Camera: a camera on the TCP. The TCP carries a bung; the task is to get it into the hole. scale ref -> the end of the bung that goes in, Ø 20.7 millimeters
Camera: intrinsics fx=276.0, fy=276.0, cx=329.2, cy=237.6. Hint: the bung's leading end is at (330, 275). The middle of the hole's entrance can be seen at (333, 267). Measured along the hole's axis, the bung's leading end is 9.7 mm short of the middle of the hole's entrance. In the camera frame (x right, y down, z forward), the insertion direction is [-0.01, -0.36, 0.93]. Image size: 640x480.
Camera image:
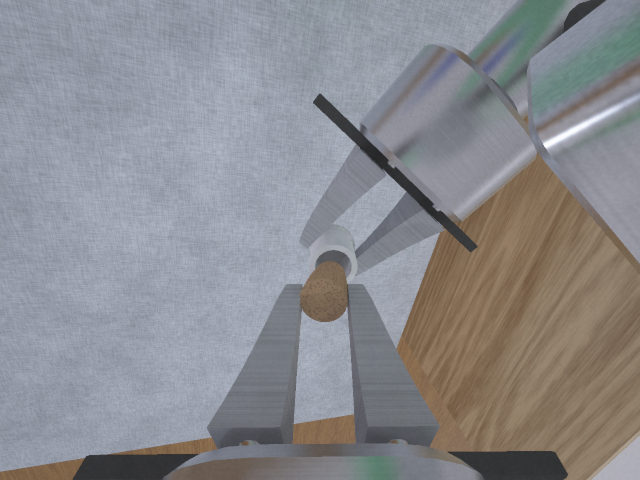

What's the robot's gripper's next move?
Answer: Tilt the bung's back end 7° right and 5° away from the camera, pivoting on its leading end. Move the bung 2 mm right. Then push it straight in.
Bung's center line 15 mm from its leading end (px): (326, 287)
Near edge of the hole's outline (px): (332, 250)
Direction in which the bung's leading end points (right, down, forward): [0.12, -0.28, 0.95]
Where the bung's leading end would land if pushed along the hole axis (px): (330, 267)
